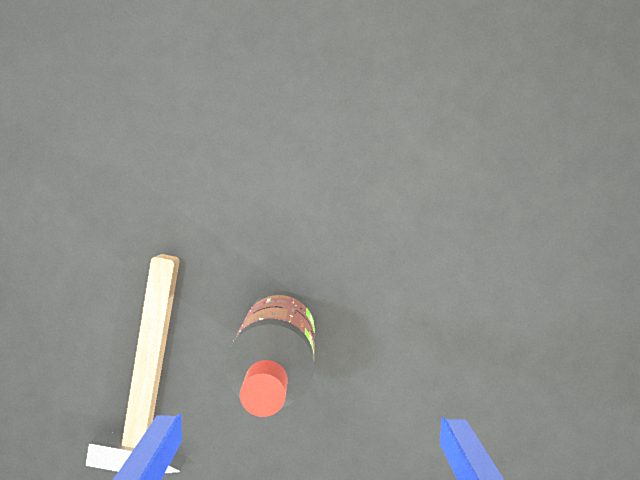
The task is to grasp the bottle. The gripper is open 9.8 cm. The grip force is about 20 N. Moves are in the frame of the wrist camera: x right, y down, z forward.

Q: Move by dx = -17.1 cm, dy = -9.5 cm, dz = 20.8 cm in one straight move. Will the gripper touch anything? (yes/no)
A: no

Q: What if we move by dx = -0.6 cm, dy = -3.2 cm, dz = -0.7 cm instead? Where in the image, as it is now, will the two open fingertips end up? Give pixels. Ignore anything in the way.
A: (159, 346) and (429, 350)

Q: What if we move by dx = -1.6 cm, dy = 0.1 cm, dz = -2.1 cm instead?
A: (111, 457) and (409, 460)

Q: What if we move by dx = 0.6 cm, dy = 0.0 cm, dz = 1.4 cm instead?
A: (208, 412) and (446, 415)

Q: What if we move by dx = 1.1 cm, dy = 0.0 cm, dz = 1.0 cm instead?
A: (216, 416) and (461, 419)
